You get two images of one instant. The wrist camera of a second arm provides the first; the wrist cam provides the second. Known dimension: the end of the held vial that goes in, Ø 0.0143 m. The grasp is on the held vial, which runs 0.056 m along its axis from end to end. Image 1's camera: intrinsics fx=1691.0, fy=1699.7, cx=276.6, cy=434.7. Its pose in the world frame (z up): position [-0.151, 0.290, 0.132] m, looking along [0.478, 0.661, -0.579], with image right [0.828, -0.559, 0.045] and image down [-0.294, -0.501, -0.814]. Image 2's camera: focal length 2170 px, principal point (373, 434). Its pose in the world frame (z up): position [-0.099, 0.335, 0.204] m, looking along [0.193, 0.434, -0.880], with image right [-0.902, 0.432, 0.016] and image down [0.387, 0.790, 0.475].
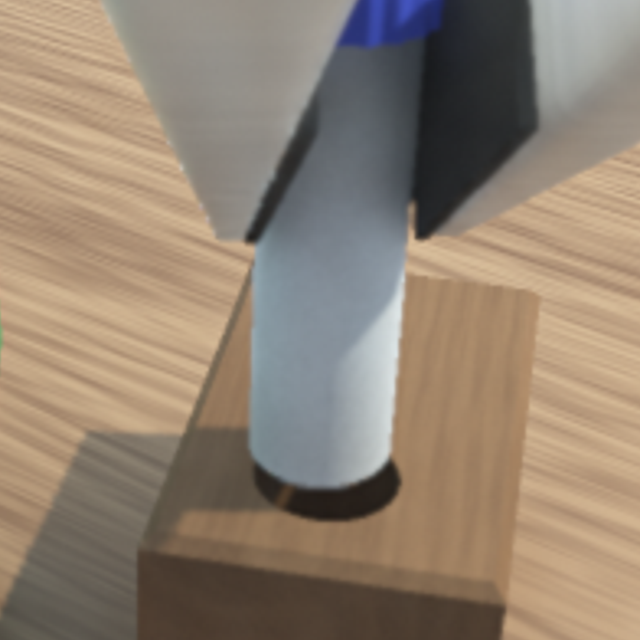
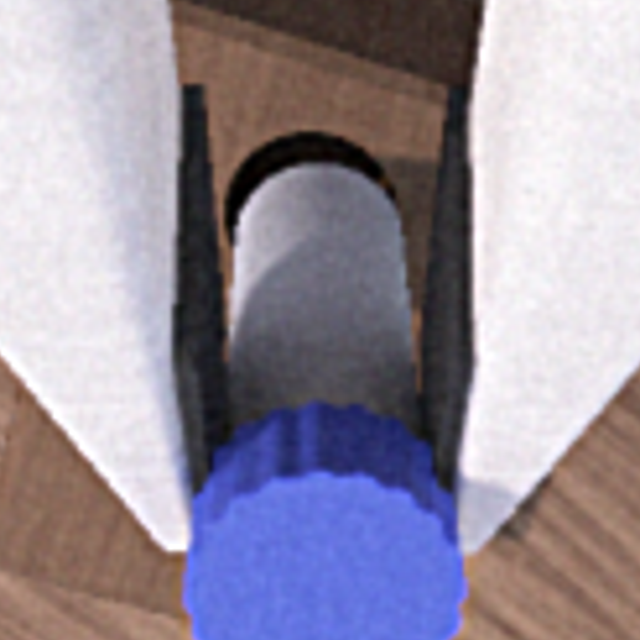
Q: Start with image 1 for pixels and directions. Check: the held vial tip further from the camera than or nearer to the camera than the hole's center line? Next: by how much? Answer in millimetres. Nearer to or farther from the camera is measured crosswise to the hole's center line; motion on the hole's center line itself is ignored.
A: further, 1 mm
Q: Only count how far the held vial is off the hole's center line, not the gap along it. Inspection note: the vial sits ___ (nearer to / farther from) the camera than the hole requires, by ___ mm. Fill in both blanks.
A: Farther from, 1 mm
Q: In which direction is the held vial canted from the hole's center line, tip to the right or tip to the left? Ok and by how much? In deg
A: right, 1°
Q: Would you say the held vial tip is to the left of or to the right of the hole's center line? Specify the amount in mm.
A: left, 1 mm
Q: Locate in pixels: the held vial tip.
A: (319, 451)
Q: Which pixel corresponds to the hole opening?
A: (326, 475)
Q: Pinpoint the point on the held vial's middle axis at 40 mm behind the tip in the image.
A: (339, 82)
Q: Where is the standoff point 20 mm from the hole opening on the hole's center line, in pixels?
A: (340, 307)
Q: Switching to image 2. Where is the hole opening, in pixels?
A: (310, 214)
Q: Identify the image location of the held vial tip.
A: (319, 237)
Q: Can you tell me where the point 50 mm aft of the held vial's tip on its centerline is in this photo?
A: (324, 542)
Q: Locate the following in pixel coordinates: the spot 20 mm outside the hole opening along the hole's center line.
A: (308, 313)
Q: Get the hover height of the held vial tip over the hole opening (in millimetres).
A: 2 mm
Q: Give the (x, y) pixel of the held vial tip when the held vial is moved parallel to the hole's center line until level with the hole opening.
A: (319, 227)
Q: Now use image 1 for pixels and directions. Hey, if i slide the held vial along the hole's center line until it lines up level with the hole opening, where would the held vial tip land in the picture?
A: (317, 468)
